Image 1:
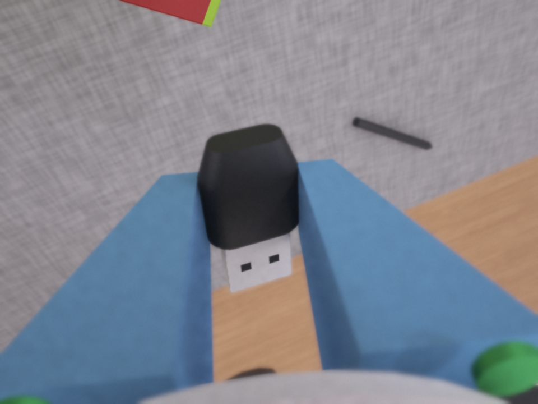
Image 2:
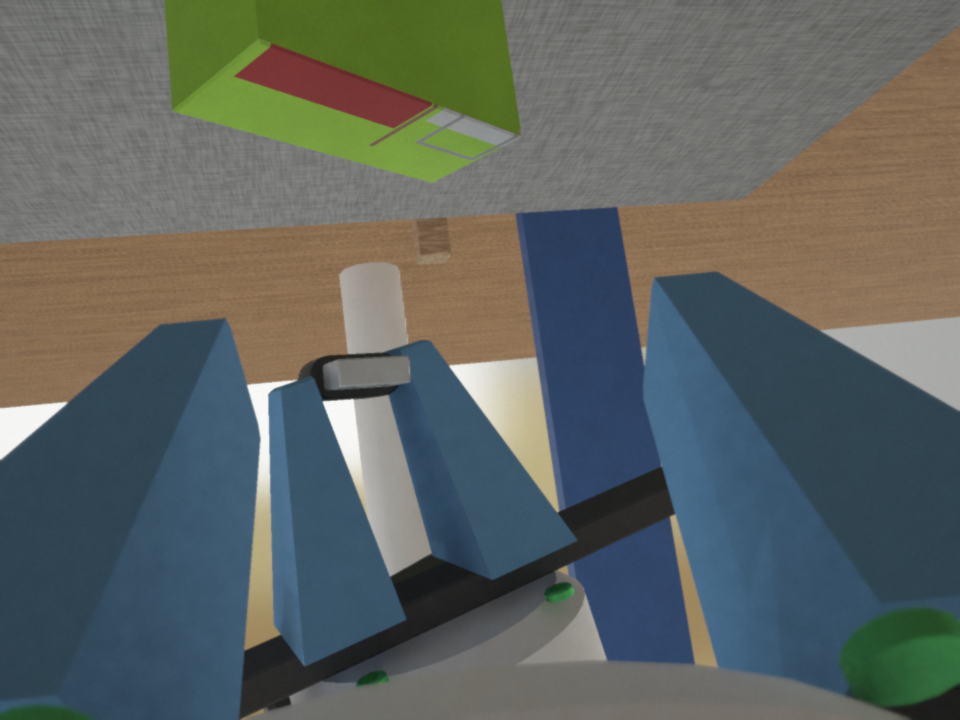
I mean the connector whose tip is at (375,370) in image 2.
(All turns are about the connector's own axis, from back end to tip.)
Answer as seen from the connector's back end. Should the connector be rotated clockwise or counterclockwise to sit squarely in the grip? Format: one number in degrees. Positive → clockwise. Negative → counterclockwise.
15
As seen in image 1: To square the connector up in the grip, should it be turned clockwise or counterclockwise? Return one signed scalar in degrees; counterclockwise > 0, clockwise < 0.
-15
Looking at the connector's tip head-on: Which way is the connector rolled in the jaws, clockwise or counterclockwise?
Clockwise
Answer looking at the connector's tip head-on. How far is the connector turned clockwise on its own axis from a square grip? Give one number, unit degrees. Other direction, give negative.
15
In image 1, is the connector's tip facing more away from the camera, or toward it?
Away
